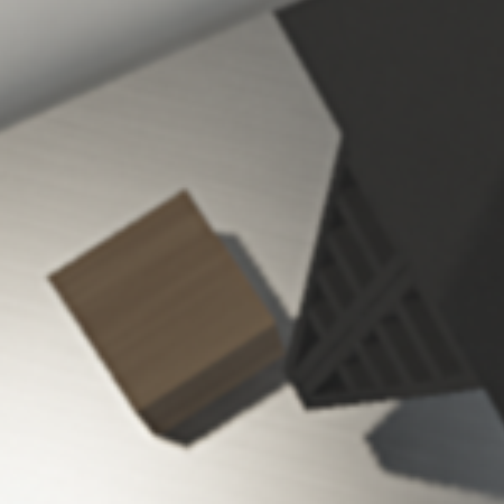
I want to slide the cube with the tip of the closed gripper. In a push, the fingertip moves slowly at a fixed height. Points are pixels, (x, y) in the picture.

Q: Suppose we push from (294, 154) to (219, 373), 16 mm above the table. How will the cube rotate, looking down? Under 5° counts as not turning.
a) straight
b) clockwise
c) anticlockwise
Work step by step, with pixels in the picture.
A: In the picture, it goes mostly down.
The center of mass is at (169, 316). Projected to the push's height, it's at (164, 308).
The push's line passes right of the center of mass.
Pushing down, right of the center of mass, turns it clockwise.
Answer: b
